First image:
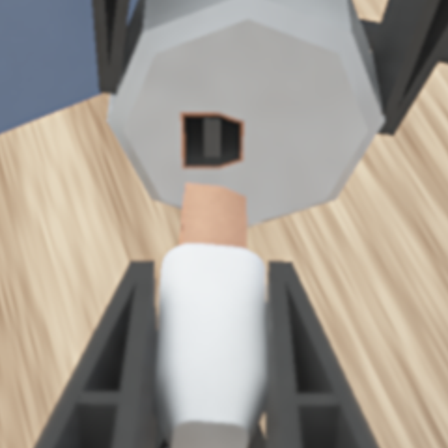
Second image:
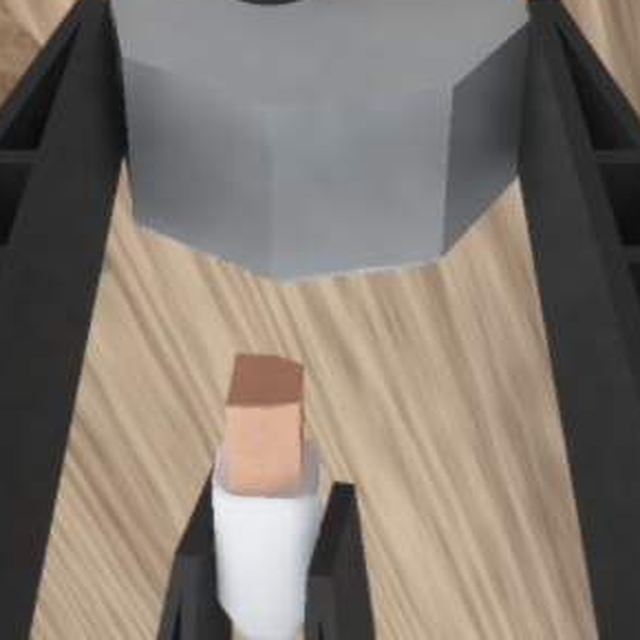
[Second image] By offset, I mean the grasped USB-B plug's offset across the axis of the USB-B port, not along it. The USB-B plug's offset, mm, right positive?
-1.0 mm

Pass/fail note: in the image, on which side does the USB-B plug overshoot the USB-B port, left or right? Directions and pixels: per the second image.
Left

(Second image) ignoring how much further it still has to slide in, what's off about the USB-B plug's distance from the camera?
it's too close

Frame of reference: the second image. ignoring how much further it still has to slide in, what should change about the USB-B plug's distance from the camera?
make it farther

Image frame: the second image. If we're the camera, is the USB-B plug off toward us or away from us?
toward us
